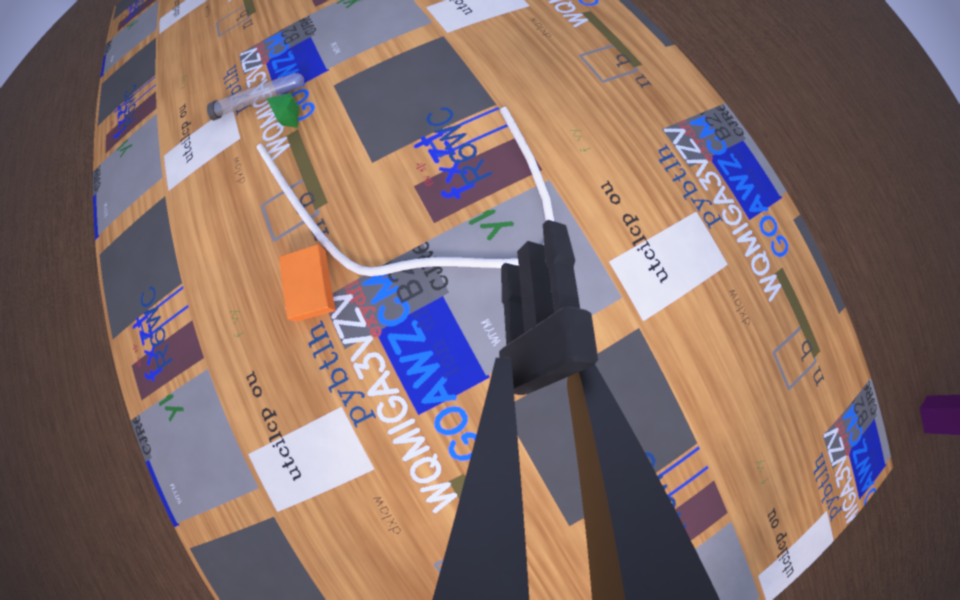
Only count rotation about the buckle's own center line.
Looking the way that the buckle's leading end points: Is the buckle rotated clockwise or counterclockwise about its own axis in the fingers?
Clockwise

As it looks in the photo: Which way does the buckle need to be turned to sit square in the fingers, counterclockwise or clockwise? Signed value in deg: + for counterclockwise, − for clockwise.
+27

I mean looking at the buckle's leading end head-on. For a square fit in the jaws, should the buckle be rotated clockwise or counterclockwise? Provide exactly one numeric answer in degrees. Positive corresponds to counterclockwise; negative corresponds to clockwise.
-27
